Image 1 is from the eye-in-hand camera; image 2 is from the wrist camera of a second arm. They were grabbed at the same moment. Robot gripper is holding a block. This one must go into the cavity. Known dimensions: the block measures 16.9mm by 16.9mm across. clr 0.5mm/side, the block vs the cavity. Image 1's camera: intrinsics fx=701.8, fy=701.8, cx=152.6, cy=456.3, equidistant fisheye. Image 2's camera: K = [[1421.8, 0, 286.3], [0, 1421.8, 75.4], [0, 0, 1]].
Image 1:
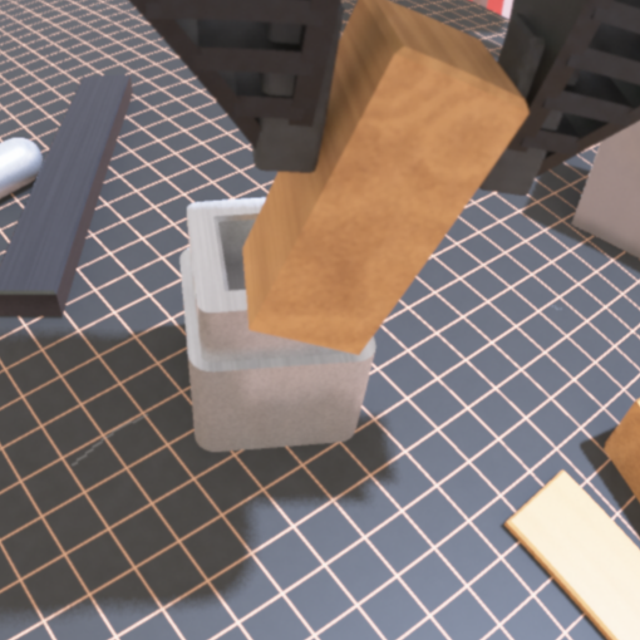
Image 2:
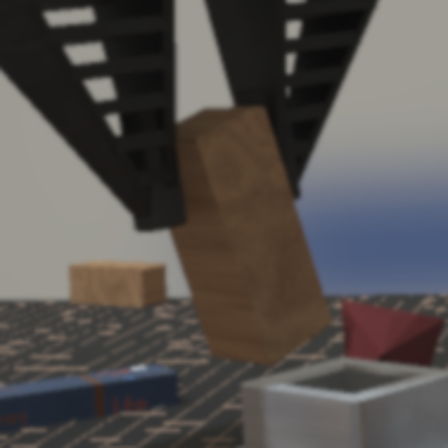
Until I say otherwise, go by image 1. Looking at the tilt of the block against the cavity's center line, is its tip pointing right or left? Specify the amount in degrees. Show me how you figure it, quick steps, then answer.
Tip at (297, 303)
30 mm back along its center line: (390, 142)
If it were straight, that would be at (310, 128)
The difference has a component of 81.9 px right
At about 8.33 px/mm, that's 81.9 / 8.33 = 9.8 mm
Its back end leans asin(9.8 / 30) = 19° that way, so its tip points left
So: left, 19 degrees

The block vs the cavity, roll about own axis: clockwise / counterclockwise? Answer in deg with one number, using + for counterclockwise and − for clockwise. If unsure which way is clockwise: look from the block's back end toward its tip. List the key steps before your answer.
Across its tip, its midline runs from (249, 292) to (343, 314)
Matched to the cavity, that would run from (249, 294) to (342, 312)
So it's rolled about 4° clockwise
So: -4

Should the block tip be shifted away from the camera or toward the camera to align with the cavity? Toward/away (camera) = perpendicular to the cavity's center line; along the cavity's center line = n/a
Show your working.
Image 1: tip at (297, 303), cavity at (275, 247)
Image 2: tip at (273, 342), cavity at (348, 378)
Let g be the gap along the axis, d the offset away from image 1's camera, and s the offset to the right in image 1
s ≈ 4.0 mm
In image 1 it looks -8.1 mm out along the axis: 0.76 g + 0.65 d - 0.01 s = -8.1
In image 2 it looks 7.2 mm out along the axis: 0.98 g - 0.16 d - 0.12 s = 7.2
Solving: g = 4.9 mm, d = -18.1 mm
So: away

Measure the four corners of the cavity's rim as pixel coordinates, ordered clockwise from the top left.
(217, 218), (317, 212), (338, 280), (228, 287)

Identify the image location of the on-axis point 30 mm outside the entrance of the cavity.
(280, 92)

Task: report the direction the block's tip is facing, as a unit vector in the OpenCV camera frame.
[-0.24, 0.51, 0.83]

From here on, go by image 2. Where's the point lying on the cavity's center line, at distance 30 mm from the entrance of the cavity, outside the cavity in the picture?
(339, 211)

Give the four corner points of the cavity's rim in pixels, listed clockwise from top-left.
(277, 382), (344, 364), (418, 374), (353, 392)

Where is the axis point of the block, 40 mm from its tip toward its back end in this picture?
(208, 147)

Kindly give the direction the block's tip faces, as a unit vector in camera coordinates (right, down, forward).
[0.29, 0.93, 0.21]

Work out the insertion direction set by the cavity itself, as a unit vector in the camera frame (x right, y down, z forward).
[0.05, 1.00, -0.01]

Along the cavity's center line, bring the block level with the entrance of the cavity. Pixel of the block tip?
(274, 368)

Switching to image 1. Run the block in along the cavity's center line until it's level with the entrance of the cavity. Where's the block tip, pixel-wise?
(295, 326)

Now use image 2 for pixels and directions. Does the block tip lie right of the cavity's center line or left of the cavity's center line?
left

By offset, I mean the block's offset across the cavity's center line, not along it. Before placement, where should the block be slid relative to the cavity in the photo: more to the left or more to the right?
It should be slid more to the right.
